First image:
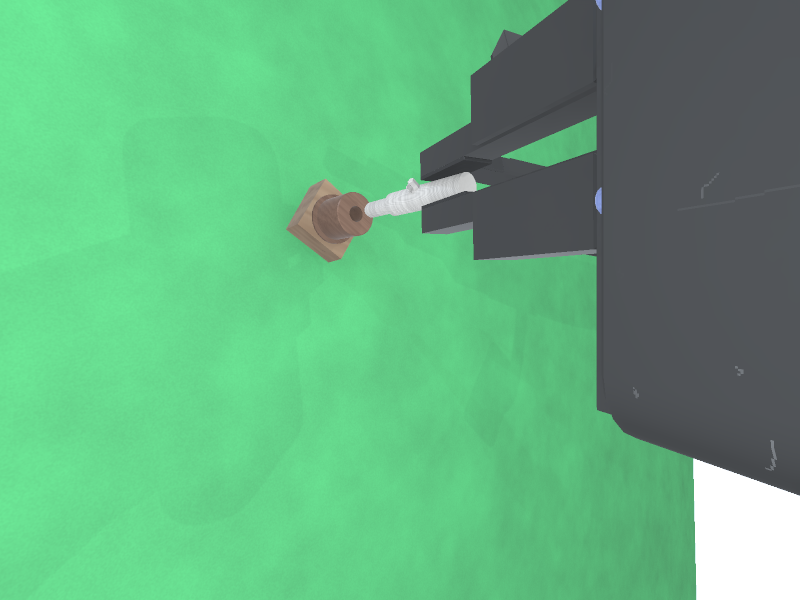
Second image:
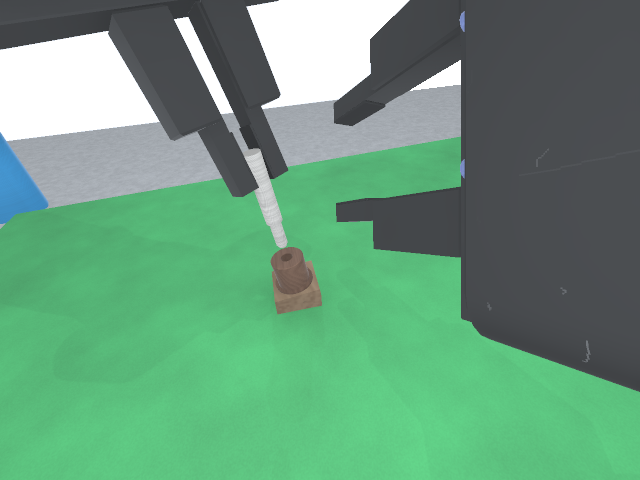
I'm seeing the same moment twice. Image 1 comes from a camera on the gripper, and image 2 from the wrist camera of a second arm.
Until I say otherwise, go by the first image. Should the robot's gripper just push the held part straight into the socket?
Yes. It's lined up and straight, so slide it straight in.
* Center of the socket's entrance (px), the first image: (356, 213)
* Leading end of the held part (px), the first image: (368, 210)
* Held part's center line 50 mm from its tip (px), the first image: (458, 188)
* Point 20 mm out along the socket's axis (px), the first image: (384, 206)
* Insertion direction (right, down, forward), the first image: [-0.65, -0.02, 0.76]
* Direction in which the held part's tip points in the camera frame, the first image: [-0.65, -0.02, 0.76]
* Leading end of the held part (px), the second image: (282, 245)
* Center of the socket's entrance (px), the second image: (286, 257)
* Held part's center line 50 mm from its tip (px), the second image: (253, 161)
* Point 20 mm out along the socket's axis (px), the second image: (277, 229)
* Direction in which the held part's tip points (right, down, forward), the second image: [0.18, 0.78, 0.60]
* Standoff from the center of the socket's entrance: 9 mm
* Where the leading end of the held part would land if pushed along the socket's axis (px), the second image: (286, 257)
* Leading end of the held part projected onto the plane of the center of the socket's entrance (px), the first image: (356, 213)
